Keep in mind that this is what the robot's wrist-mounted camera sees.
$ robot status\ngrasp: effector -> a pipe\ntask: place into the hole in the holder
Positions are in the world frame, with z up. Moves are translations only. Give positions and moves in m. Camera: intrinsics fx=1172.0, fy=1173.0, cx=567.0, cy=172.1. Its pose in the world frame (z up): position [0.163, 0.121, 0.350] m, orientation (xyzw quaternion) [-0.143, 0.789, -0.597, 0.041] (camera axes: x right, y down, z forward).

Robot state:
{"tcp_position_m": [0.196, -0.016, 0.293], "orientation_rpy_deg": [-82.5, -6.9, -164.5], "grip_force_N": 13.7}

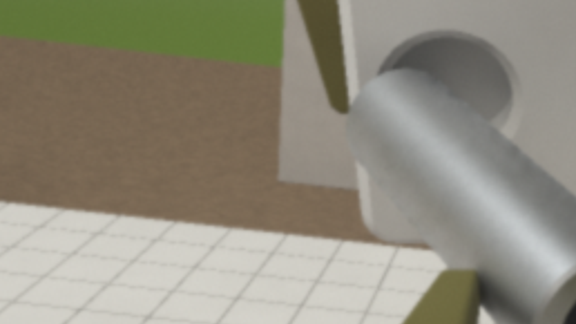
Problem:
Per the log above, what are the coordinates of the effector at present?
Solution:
[0.196, -0.016, 0.293]
